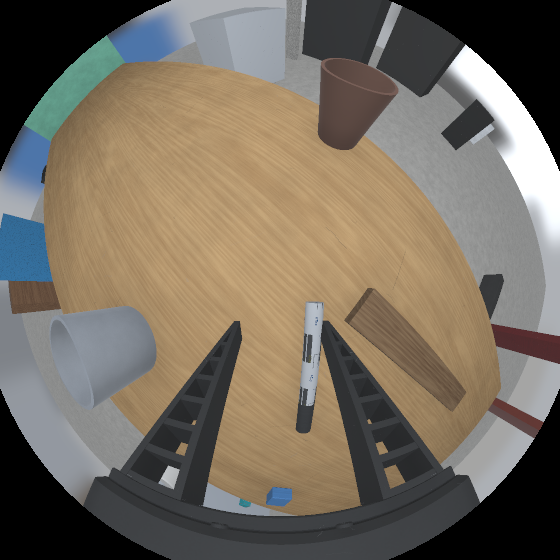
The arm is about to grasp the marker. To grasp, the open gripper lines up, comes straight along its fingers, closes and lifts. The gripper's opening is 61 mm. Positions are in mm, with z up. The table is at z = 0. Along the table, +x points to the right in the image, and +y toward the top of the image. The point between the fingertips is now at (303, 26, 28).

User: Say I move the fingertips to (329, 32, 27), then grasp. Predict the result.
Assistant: The fingers miss it, and close on air.

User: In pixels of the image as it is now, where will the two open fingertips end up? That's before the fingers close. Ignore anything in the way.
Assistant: (275, 323) and (353, 320)

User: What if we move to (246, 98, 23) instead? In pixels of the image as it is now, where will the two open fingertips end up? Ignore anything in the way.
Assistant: (180, 240) and (248, 236)

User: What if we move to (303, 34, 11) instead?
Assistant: (245, 316) and (318, 315)

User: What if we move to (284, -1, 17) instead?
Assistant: (224, 355) and (295, 357)
